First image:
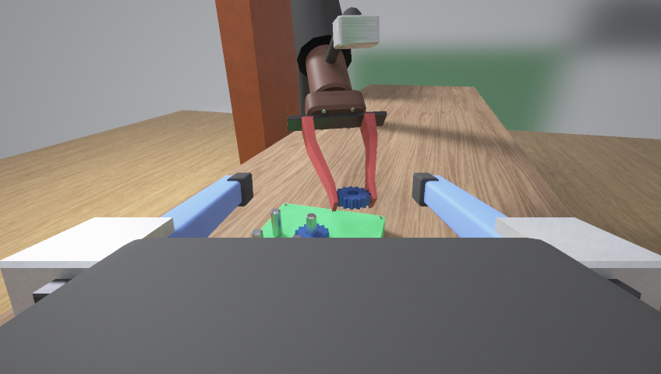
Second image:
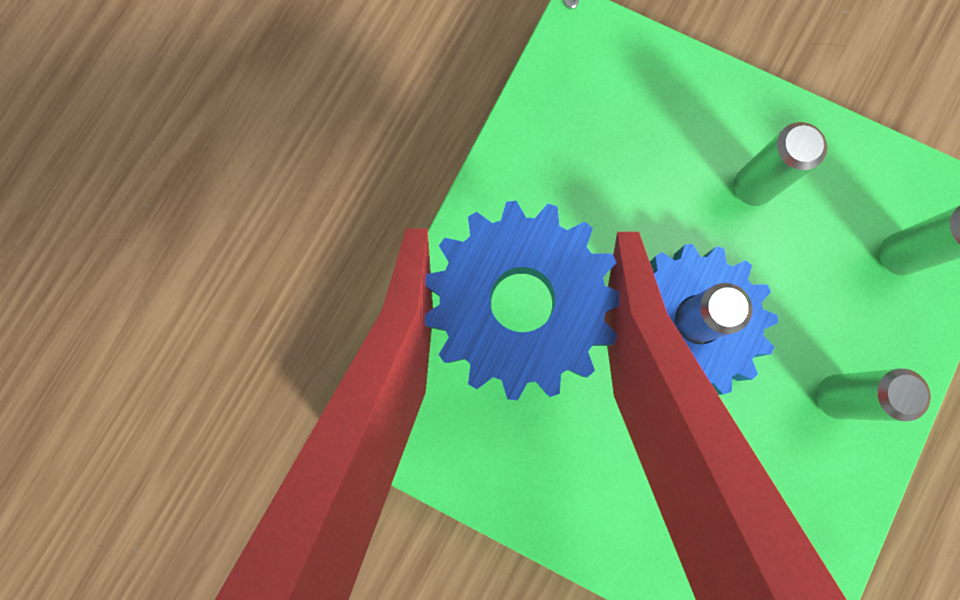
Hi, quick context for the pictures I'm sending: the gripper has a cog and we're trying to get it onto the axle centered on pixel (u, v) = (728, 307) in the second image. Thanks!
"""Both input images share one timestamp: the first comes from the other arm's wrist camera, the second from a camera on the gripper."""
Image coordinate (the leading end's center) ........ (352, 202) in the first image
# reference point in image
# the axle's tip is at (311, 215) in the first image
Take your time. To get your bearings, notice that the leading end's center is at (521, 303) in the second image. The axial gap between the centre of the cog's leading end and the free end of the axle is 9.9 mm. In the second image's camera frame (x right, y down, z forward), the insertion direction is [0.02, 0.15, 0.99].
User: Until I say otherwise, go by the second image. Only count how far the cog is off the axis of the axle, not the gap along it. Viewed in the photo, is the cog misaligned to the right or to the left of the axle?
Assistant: Left
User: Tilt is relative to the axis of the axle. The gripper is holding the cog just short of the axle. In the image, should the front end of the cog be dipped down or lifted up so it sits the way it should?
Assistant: down
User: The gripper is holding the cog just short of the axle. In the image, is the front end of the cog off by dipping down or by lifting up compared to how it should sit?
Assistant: up
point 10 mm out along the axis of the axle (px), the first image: (310, 206)
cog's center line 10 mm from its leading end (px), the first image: (352, 193)
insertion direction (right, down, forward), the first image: [0.01, 0.90, 0.44]
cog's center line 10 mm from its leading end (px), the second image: (522, 299)
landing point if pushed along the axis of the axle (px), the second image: (519, 310)
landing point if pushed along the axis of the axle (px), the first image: (352, 210)
